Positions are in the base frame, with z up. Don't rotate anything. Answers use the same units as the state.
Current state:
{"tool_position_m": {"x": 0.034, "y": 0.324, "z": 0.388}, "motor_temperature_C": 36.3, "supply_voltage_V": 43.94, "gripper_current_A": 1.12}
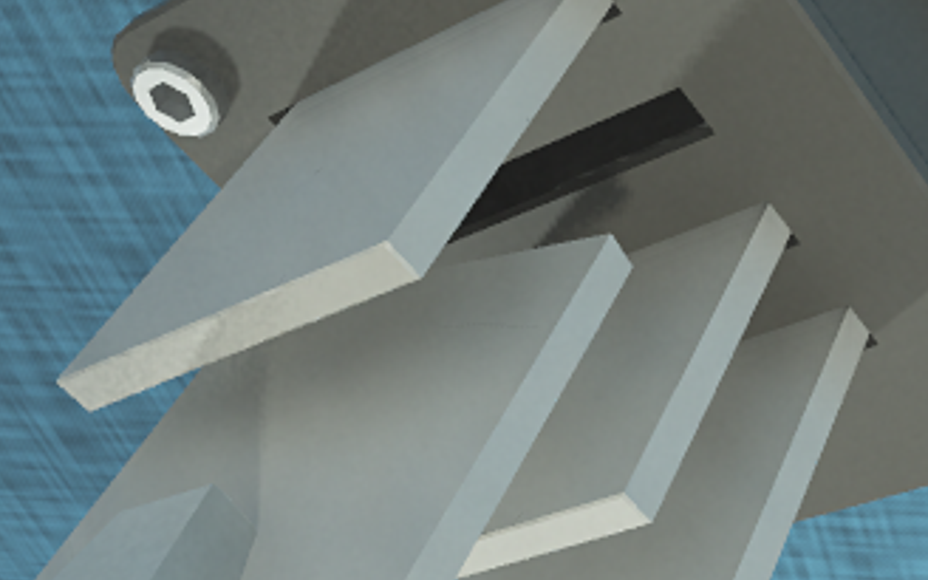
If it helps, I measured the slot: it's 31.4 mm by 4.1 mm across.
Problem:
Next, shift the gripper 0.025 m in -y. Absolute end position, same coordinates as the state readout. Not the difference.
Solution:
{"x": 0.034, "y": 0.299, "z": 0.388}
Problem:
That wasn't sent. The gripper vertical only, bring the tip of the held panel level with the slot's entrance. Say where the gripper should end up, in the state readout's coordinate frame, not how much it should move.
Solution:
{"x": 0.034, "y": 0.324, "z": 0.374}
